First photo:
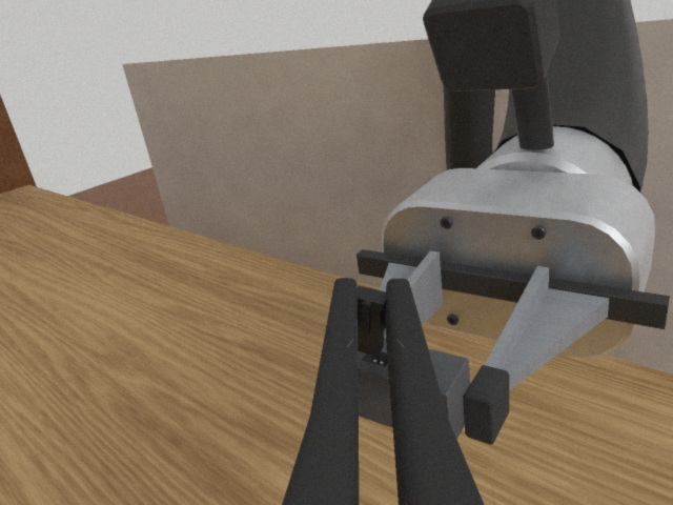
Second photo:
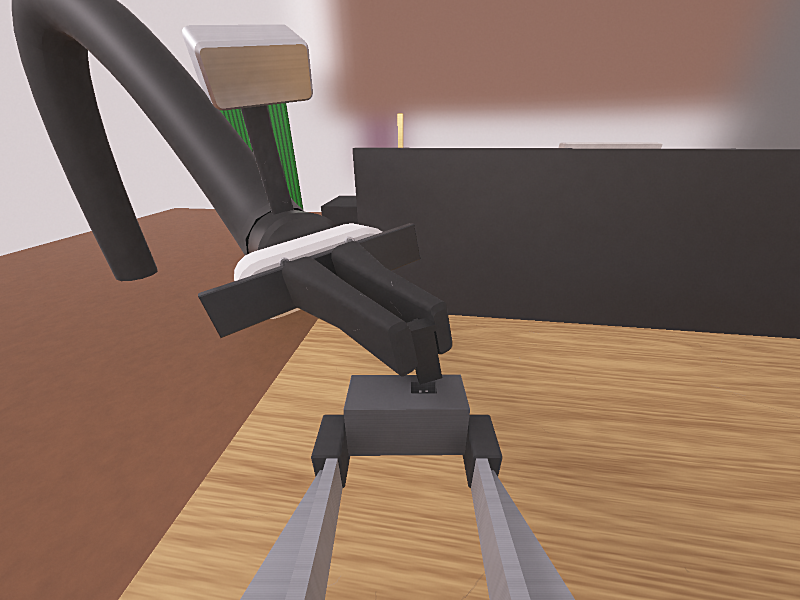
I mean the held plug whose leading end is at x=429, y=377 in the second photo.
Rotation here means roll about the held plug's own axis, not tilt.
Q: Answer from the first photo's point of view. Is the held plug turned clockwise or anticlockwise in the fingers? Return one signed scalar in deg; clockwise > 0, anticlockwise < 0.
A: 21
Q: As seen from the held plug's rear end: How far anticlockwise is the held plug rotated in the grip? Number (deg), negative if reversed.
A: -21
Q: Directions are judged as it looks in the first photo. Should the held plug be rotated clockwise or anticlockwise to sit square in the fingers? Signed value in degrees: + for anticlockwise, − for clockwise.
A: 21
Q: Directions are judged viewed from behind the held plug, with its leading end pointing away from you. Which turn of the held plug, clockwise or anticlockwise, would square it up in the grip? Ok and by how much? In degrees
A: 21° anticlockwise
